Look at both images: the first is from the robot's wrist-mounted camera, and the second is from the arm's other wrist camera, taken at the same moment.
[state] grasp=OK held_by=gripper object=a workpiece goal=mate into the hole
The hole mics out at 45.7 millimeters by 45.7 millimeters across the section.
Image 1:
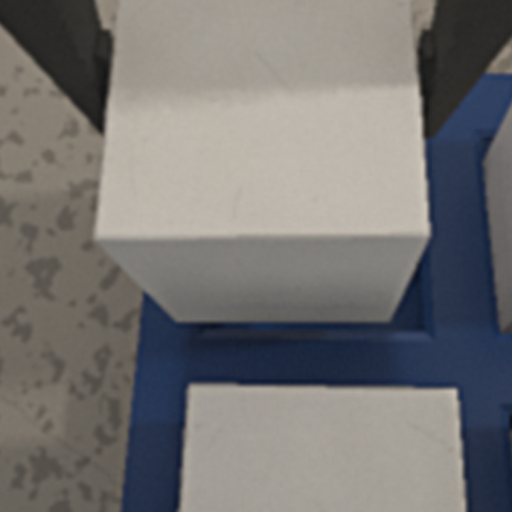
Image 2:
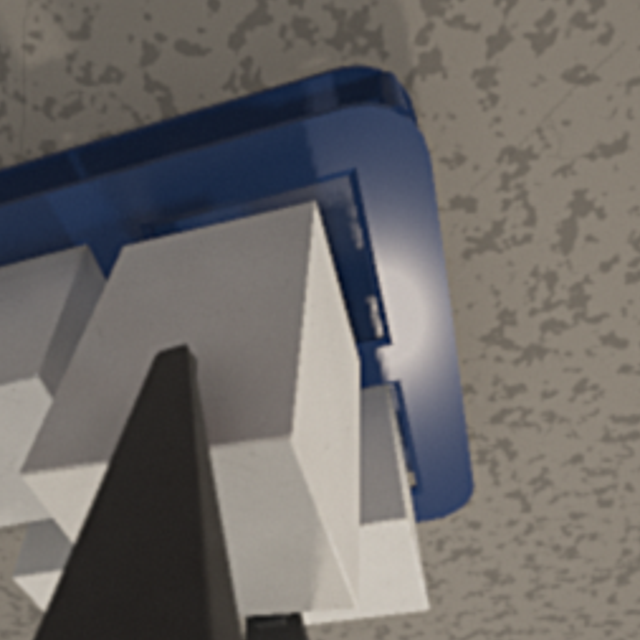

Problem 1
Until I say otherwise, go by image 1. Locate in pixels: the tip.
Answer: (283,218)
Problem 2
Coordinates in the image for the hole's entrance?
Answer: (316,225)
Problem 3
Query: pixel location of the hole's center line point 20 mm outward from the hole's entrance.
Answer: (319,191)
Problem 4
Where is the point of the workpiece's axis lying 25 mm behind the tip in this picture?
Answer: (277,178)
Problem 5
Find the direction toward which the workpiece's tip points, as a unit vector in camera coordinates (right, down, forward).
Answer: [0.03, 0.40, 0.92]
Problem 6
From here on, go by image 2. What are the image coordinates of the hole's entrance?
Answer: (273,288)
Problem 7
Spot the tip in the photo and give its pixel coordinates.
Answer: (247,306)
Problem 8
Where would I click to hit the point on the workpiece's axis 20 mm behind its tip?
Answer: (235,364)
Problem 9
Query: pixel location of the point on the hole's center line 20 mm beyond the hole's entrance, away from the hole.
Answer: (273,341)
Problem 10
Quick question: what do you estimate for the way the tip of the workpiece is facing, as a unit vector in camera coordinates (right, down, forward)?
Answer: [0.12, -0.68, 0.72]
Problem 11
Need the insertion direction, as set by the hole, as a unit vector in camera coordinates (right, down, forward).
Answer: [0.04, -0.69, 0.72]
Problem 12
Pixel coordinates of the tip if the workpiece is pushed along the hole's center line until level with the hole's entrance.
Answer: (249,268)
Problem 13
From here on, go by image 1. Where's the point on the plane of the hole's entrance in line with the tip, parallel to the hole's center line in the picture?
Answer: (284,242)
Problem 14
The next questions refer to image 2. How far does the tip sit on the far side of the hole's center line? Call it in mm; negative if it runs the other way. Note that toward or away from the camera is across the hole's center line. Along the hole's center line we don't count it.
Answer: -6
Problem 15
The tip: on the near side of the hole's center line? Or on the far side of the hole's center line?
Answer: Near side
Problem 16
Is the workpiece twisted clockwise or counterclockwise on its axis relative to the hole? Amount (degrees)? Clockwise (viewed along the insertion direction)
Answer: Counterclockwise, 1°
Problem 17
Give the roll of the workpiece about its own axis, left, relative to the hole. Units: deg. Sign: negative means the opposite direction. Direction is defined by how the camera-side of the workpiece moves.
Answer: +1
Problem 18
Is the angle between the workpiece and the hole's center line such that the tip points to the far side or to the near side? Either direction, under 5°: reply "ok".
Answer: ok
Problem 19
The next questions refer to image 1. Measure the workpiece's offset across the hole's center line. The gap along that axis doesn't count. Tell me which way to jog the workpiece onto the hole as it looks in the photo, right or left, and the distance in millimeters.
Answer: Right, 7 millimeters
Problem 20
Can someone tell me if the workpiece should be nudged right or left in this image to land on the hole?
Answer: It should be nudged right.
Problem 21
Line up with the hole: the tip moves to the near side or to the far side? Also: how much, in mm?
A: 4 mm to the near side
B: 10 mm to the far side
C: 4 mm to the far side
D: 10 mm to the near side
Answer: C
